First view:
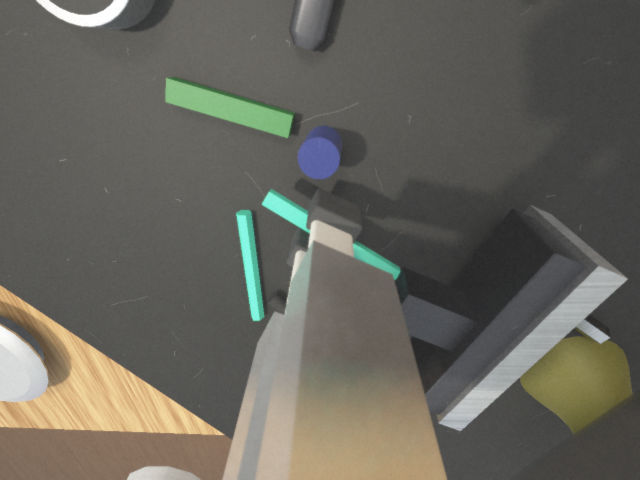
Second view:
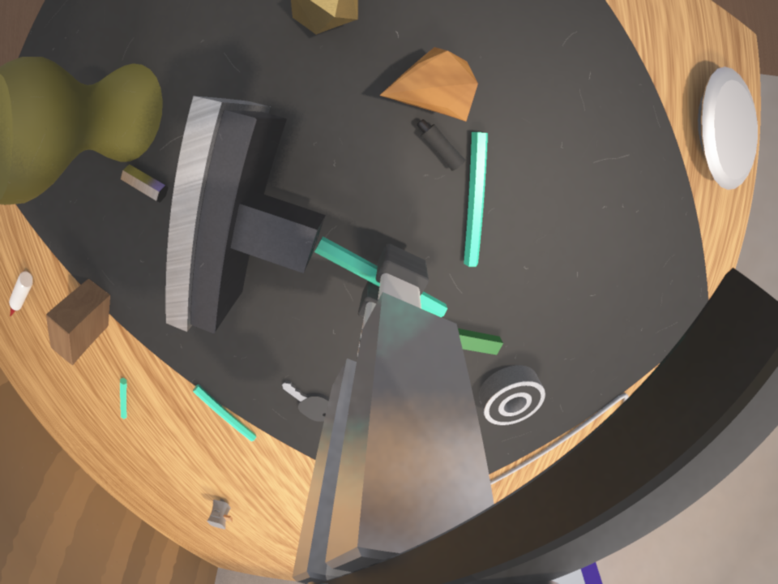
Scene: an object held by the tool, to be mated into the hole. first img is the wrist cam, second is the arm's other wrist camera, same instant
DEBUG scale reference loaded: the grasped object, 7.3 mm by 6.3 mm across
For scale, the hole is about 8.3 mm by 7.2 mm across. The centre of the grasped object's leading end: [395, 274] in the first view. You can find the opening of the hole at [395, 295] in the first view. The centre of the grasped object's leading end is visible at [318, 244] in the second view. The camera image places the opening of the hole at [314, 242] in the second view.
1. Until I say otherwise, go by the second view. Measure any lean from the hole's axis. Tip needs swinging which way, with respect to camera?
Away from the camera.
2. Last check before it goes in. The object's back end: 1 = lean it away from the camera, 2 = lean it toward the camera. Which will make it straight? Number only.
2
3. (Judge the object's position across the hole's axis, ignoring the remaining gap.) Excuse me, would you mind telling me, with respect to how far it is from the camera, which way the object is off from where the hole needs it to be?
Too far from the camera
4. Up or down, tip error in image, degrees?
Up 9°
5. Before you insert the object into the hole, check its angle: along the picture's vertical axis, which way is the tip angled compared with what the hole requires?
Up
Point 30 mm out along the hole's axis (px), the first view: [328, 269]
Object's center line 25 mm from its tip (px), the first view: [346, 245]
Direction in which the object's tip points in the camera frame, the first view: [0.84, 0.50, 0.18]
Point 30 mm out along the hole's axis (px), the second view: [387, 268]
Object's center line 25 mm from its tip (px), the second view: [370, 272]
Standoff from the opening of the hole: 1 mm
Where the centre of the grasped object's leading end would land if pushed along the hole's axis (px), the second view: [316, 243]
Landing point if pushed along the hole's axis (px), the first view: [397, 275]
